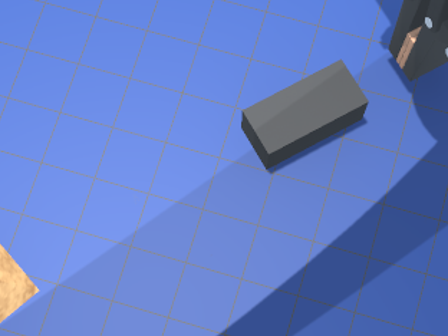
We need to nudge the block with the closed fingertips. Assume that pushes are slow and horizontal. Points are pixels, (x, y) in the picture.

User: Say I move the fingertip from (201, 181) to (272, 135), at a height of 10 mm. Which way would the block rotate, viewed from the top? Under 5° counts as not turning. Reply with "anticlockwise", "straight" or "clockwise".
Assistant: straight
